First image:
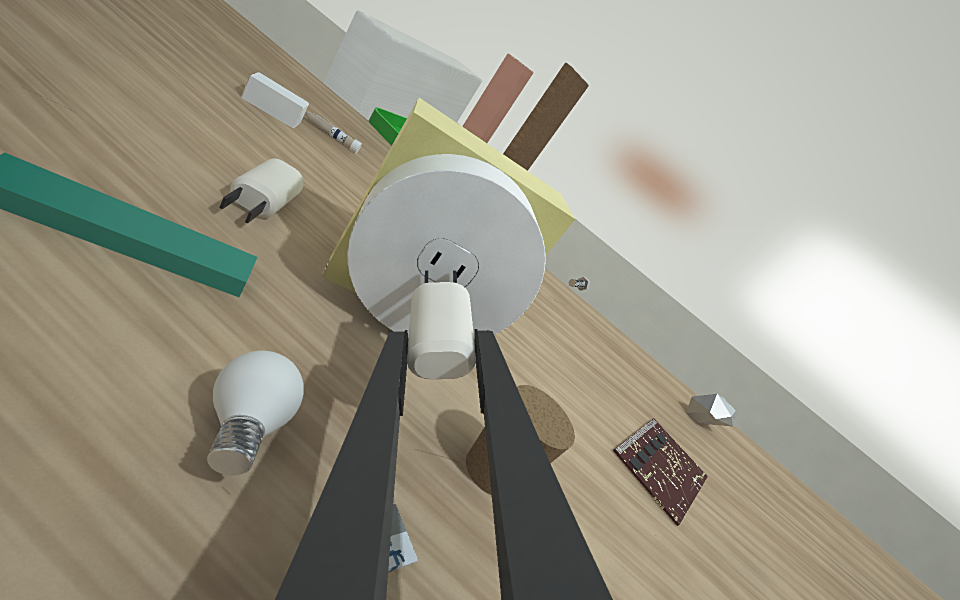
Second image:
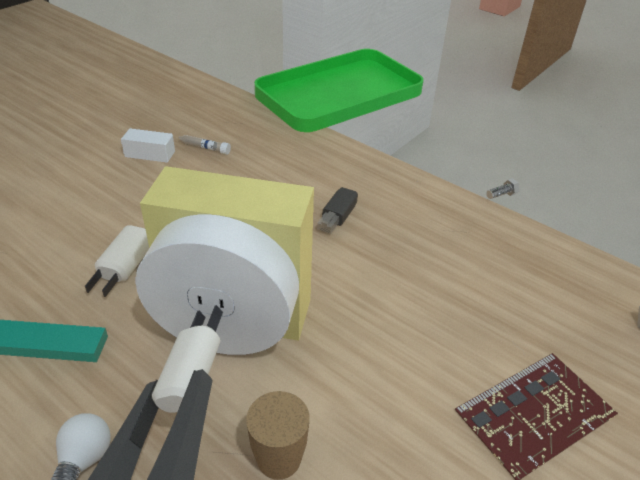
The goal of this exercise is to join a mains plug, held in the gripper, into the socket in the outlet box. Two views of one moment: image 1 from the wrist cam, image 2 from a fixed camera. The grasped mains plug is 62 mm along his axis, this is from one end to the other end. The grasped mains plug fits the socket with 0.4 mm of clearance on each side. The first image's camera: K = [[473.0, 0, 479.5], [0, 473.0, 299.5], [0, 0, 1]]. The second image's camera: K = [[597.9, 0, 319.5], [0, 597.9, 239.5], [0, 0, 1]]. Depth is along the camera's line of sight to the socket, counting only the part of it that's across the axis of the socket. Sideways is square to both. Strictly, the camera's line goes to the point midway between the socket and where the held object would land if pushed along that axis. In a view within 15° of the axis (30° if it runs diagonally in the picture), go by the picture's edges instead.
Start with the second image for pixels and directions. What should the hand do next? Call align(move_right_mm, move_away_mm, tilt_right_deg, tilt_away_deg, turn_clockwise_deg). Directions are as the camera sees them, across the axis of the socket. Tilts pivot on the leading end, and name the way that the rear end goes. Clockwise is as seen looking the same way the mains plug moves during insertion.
align(-1.9, -5.7, -1, 1, 32)

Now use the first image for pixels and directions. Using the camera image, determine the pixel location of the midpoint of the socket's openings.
[448, 265]

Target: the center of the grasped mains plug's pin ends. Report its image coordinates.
[440, 276]

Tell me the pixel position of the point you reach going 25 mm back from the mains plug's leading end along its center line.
[441, 306]

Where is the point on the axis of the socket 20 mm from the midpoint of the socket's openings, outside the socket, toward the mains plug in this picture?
[447, 287]

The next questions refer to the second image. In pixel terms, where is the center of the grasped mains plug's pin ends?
[210, 310]

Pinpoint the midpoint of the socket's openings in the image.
[210, 301]

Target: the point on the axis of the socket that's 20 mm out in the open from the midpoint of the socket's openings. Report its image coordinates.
[198, 328]

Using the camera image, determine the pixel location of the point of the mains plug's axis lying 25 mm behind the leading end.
[196, 345]

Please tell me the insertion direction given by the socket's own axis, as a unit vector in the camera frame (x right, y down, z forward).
[0.19, -0.65, 0.74]

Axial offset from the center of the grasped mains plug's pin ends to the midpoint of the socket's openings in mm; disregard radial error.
2 mm

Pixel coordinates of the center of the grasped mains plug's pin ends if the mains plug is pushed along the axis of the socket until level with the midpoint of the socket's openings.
[211, 309]

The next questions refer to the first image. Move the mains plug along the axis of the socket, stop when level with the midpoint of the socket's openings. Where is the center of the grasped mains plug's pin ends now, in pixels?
[440, 274]

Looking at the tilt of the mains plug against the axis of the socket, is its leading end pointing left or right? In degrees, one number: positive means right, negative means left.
-1.5

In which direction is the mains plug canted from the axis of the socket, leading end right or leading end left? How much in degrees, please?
left, 1.5°
